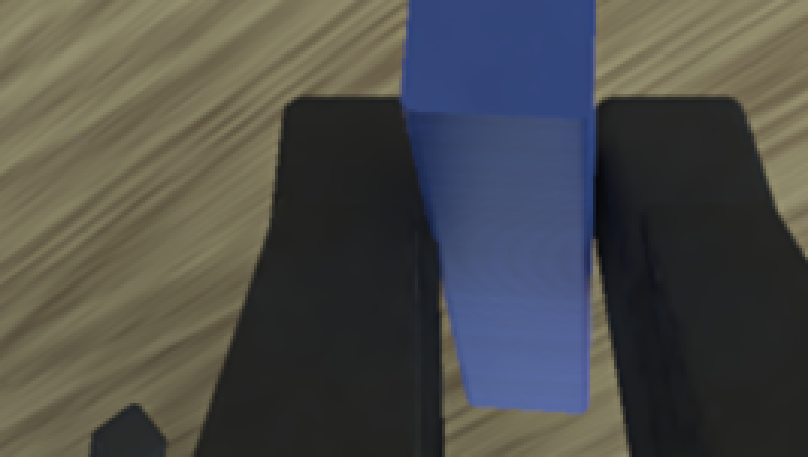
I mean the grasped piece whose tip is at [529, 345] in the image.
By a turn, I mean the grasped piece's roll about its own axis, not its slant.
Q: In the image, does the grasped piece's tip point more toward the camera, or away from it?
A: Away
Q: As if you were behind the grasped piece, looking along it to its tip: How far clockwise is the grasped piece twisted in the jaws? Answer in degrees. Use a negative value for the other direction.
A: 4
